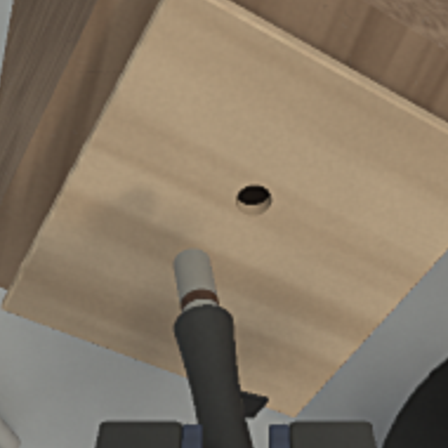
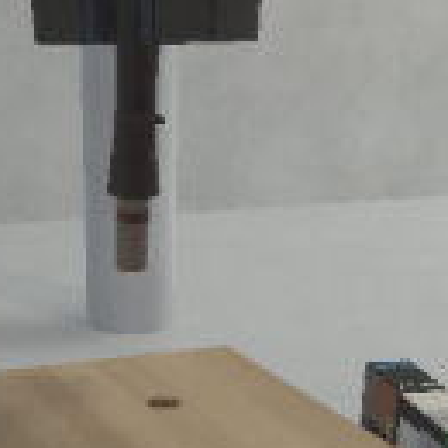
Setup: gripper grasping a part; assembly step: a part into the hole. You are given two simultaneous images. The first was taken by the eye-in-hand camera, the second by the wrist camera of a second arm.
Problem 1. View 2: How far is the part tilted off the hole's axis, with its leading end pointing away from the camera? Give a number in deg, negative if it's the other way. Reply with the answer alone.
8
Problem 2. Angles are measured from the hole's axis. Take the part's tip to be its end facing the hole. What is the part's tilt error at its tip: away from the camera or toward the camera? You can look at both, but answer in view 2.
The tip is off by 8° away from the camera.
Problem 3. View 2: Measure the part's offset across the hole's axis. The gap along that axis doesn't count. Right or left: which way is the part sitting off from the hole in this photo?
left
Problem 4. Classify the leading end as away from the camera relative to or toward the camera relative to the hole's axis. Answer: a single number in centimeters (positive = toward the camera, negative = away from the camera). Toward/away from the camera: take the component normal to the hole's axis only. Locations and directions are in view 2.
-0.87
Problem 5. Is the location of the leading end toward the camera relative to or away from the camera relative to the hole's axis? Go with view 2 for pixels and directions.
away
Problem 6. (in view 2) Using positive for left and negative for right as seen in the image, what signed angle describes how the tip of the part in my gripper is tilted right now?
2°
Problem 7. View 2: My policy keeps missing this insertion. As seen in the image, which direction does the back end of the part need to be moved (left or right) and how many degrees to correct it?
Left, 2 degrees
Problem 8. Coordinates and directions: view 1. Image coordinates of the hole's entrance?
(253, 200)
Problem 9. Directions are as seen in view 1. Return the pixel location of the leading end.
(191, 261)
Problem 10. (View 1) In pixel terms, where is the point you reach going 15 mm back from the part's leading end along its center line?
(208, 350)
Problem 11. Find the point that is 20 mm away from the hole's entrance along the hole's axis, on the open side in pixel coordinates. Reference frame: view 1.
(263, 294)
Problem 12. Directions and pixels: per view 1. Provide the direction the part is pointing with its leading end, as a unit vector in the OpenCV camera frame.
[-0.16, -0.83, 0.53]
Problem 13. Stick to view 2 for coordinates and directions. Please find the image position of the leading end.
(131, 267)
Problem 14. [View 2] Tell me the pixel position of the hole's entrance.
(164, 402)
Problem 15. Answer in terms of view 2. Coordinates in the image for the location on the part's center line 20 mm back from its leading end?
(135, 127)
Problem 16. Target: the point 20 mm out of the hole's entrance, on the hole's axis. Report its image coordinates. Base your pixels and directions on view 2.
(165, 265)
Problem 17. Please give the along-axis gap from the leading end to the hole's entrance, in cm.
1.78
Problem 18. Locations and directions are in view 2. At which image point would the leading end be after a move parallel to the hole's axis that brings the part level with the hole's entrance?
(131, 384)
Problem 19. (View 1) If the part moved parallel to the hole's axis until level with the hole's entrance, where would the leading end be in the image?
(188, 178)
